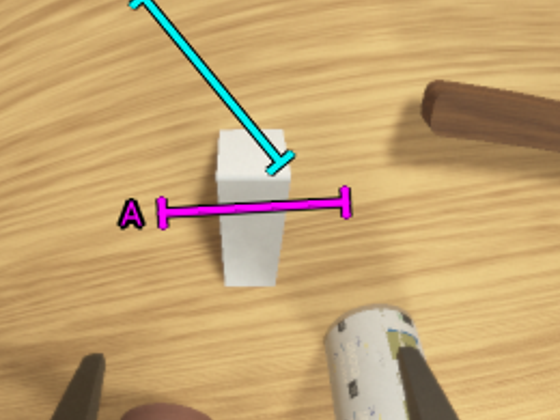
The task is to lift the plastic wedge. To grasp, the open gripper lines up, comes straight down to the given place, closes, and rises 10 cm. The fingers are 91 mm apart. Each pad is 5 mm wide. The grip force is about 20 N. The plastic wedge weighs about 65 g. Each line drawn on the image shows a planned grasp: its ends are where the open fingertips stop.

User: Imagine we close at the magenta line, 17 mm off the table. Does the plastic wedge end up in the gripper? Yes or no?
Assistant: Yes
